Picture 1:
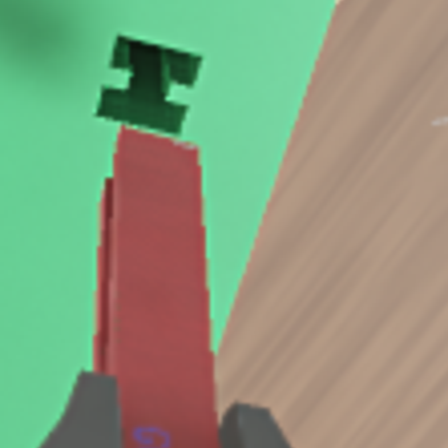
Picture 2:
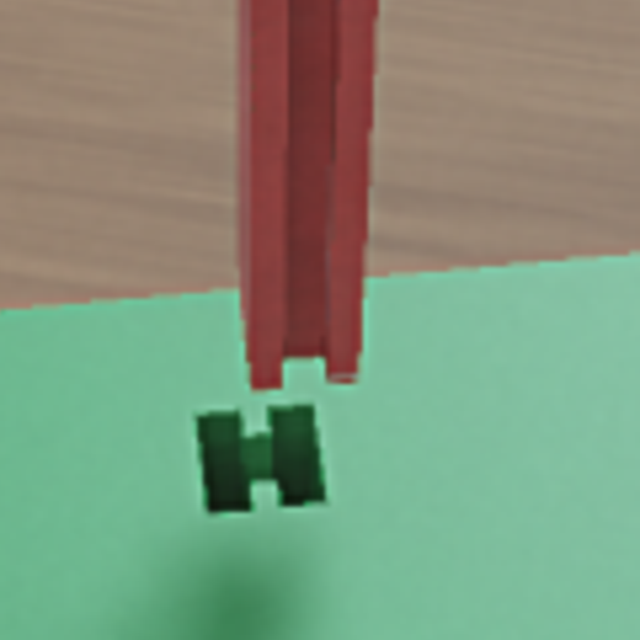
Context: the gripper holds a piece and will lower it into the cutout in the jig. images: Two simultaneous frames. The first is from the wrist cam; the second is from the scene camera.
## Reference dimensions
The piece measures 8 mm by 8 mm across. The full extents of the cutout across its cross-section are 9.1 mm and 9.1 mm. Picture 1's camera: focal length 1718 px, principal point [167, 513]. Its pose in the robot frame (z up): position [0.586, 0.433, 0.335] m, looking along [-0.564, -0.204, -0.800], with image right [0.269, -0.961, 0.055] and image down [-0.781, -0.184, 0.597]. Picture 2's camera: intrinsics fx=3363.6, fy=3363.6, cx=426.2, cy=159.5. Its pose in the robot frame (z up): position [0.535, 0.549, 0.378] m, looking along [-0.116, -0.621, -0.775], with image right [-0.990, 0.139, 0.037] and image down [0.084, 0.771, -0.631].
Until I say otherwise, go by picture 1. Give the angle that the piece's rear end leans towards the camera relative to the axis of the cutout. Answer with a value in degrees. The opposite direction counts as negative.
1.0
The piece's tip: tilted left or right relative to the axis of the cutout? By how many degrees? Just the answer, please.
Right, 2.4°
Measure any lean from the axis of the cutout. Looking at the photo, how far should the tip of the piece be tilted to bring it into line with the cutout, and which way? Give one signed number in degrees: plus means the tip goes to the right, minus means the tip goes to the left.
-2.4°
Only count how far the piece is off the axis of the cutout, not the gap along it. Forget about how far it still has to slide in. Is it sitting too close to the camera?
No
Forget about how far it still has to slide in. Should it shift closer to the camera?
Yes
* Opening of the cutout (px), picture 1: [148, 86]
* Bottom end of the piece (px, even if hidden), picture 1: [149, 169]
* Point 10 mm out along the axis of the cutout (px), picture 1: [153, 127]
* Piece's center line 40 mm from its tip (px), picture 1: [151, 382]
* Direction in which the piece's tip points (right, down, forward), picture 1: [-0.01, -0.59, 0.81]
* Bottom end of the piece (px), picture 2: [298, 345]
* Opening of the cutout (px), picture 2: [260, 457]
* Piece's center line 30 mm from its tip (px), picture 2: [304, 94]
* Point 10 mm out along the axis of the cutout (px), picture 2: [260, 381]
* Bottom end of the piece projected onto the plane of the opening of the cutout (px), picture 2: [297, 452]
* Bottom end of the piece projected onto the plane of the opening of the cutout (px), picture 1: [143, 112]
